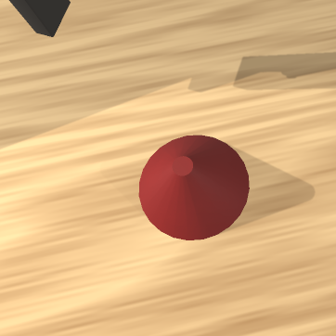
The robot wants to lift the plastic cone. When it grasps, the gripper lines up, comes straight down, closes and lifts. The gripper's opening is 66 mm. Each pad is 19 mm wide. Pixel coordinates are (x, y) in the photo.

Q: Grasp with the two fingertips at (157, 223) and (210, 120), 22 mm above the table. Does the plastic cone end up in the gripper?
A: No
